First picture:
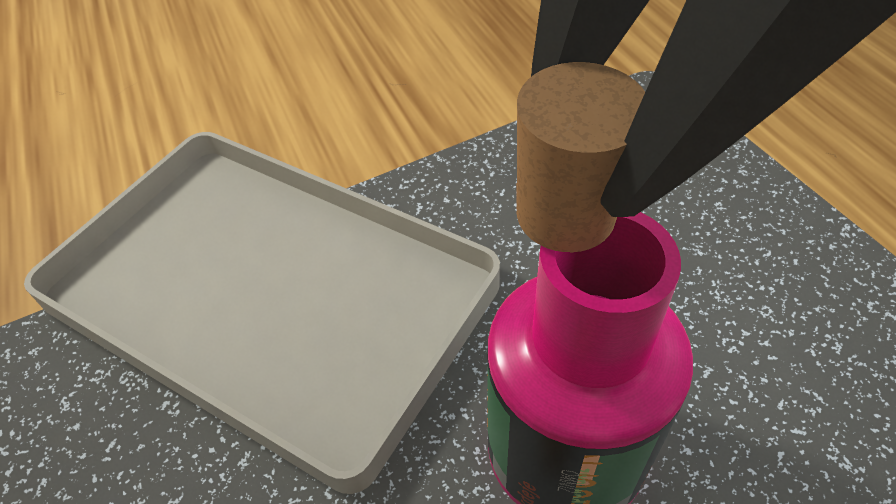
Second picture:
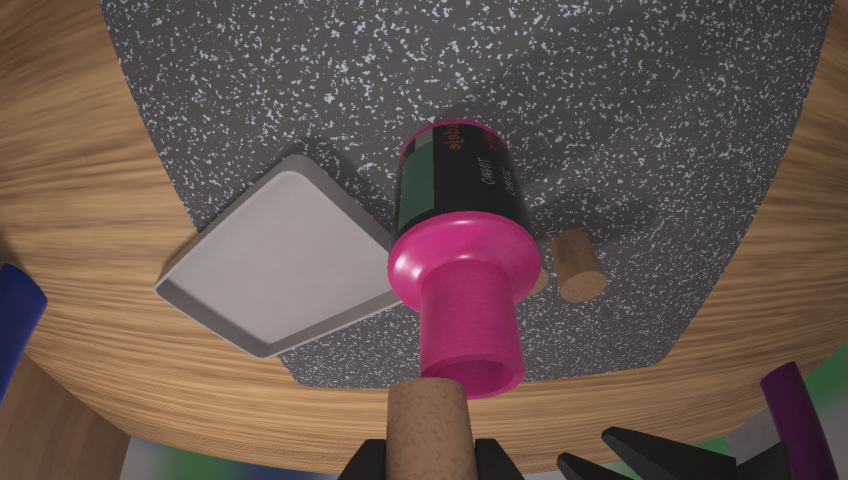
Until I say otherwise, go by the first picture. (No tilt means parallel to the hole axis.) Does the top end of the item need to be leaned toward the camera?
No

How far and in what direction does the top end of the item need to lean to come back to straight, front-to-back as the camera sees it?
3° away from the camera

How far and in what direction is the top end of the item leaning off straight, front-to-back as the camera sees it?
3° toward the camera

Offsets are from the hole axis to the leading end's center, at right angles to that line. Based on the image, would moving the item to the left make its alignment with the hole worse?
Yes

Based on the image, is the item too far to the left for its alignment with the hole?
Yes

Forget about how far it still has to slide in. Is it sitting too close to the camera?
No
